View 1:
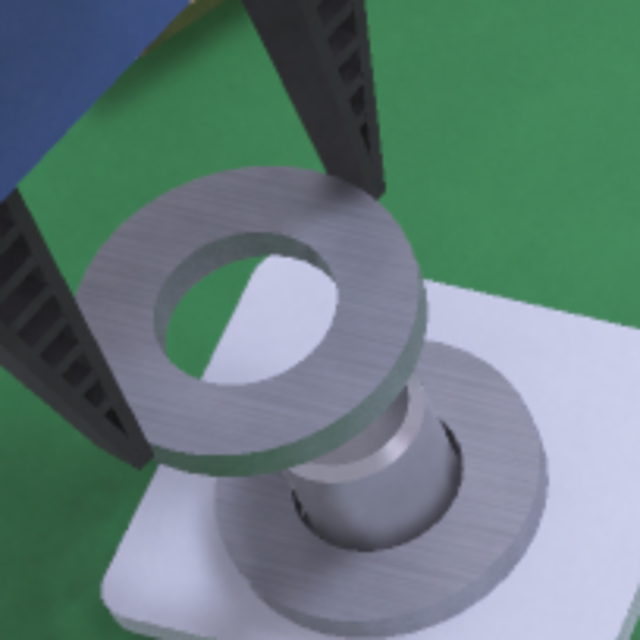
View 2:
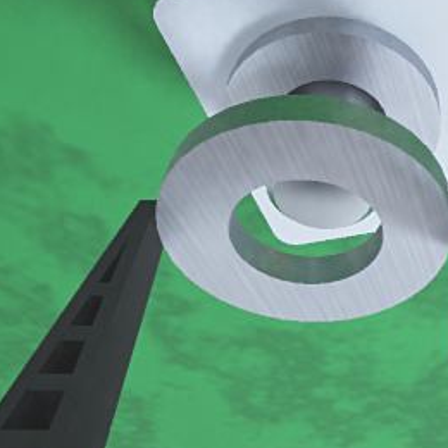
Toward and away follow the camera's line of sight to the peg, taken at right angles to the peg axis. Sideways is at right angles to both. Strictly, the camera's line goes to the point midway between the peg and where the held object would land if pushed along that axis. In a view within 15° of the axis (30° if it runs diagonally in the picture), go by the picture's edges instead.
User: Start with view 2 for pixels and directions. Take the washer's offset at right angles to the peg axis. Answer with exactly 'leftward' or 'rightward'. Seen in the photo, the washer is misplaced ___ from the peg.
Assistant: leftward
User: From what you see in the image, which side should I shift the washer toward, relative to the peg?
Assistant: The right
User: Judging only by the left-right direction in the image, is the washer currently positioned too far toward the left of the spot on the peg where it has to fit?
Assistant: Yes
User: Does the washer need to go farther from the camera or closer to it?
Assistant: Farther from the camera, by 11.1 mm.
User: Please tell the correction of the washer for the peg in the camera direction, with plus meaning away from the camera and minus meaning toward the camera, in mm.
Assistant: +11.1 mm
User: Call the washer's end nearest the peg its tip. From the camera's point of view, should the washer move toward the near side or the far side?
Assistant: Toward the far side.
